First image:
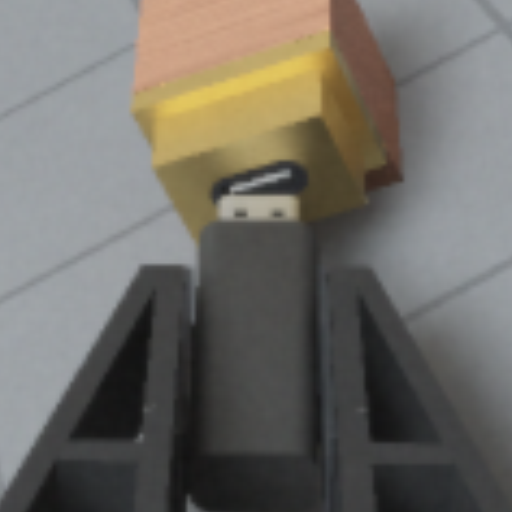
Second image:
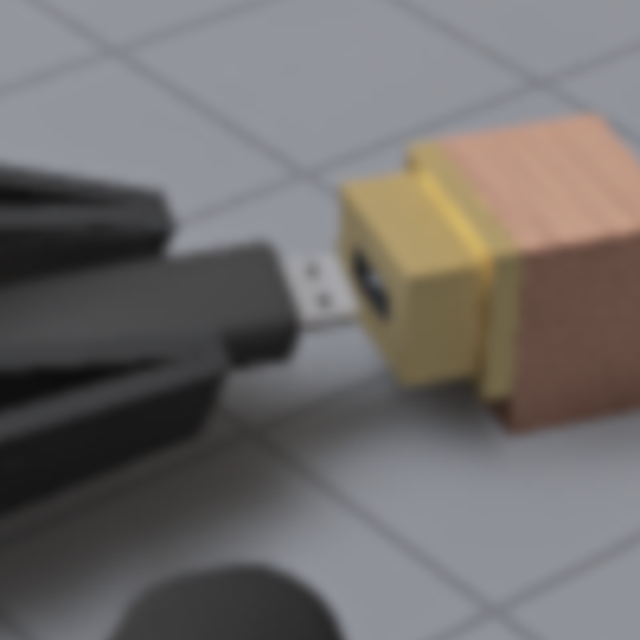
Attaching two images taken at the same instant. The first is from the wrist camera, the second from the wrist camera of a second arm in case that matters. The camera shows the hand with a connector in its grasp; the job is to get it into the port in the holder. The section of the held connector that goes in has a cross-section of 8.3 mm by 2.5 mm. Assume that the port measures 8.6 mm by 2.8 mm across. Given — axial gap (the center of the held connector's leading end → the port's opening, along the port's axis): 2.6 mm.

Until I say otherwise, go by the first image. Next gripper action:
Twist the connector 23° counterclockwise, as seen from its tail end. Then slide it straight in.
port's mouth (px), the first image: (259, 186)
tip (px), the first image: (259, 202)
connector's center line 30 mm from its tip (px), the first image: (254, 416)
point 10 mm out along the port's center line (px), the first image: (258, 250)
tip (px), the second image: (347, 288)
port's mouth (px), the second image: (370, 284)
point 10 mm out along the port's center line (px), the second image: (277, 301)
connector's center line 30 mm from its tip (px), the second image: (58, 338)
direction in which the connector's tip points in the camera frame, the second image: [0.92, -0.18, 0.35]
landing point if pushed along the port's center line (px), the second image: (371, 284)
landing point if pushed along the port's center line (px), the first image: (259, 186)
